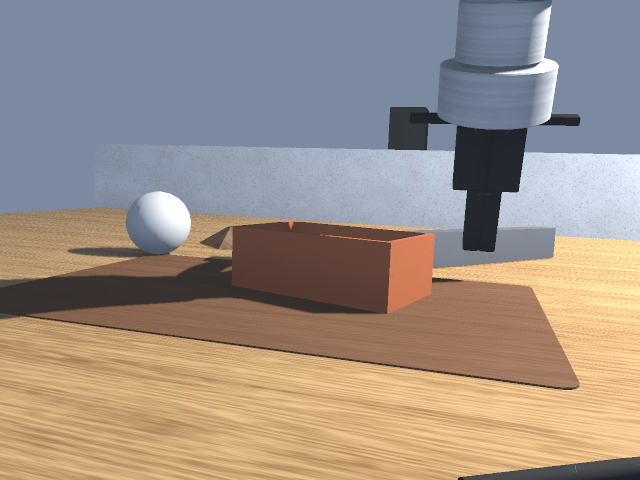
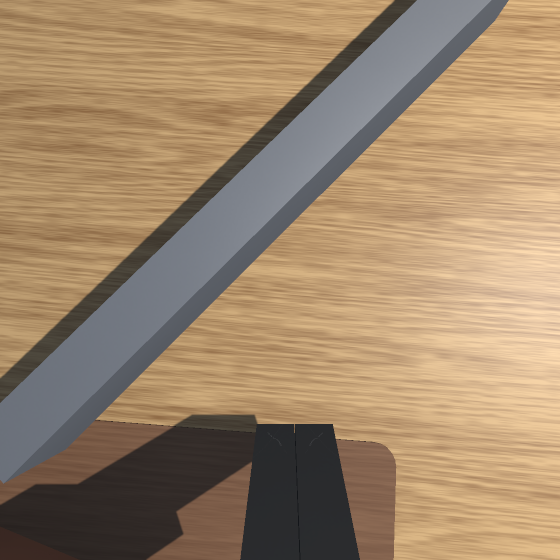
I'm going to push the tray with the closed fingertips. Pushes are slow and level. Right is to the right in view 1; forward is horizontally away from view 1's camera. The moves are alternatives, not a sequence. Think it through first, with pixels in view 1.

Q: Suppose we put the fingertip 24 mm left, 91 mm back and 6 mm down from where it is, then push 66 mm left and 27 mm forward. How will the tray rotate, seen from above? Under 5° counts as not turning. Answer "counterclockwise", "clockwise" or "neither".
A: Center of mass: (331, 267)
Path: (482, 275) to (370, 264)
Looking along the push, its line passes 1 mm right of the center of mass.
That leaves almost no lever to turn it.
Answer: neither

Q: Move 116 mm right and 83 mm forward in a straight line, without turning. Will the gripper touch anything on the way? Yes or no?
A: Path of the gripper's tip: (477, 247) to (575, 240)
Height above the table: 25 mm to 25 mm
Nothing is in the way.
Answer: No

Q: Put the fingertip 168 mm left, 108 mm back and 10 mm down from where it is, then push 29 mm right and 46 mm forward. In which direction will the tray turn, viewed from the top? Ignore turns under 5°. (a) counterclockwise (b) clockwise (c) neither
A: Center of mass: (331, 267)
Path: (242, 279) to (296, 267)
Looking along the push, its line passes 17 mm left of the center of mass.
Pushing on the left turns it clockwise.
Answer: b

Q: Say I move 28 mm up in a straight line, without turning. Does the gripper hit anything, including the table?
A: Path of the gripper's tip: (477, 247) to (480, 211)
Height above the table: 25 mm to 54 mm
Nothing is in the way.
Answer: No

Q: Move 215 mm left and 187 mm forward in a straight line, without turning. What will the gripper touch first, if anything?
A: Path of the gripper's tip: (477, 247) to (238, 218)
Height above the table: 25 mm to 25 mm
After 45 mm, a finger hits the solid steel bar at (413, 235).
Answer: The solid steel bar

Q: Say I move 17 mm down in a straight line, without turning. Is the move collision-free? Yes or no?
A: Path of the gripper's tip: (477, 247) to (476, 269)
Height above the table: 25 mm to 8 mm
Nothing is in the way.
Answer: Yes

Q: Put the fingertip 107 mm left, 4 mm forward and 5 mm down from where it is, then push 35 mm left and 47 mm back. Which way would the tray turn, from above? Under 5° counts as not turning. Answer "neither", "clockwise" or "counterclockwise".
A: Center of mass: (331, 267)
Path: (339, 248) to (292, 256)
Looking along the push, its line passes 29 mm right of the center of mass.
Pushing on the right turns it counterclockwise.
Answer: counterclockwise
